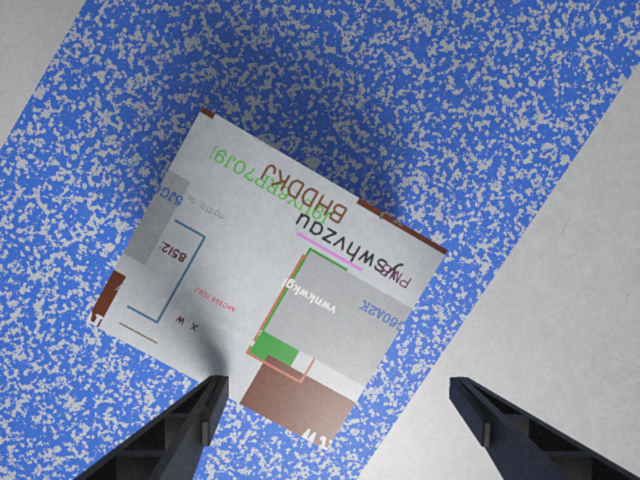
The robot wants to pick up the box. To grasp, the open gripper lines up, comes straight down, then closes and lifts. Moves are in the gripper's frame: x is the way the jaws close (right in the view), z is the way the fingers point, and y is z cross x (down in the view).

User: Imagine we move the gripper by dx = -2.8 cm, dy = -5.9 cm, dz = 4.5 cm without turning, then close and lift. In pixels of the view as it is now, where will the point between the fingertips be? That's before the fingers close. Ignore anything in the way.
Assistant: [260, 185]

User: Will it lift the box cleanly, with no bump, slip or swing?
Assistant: No
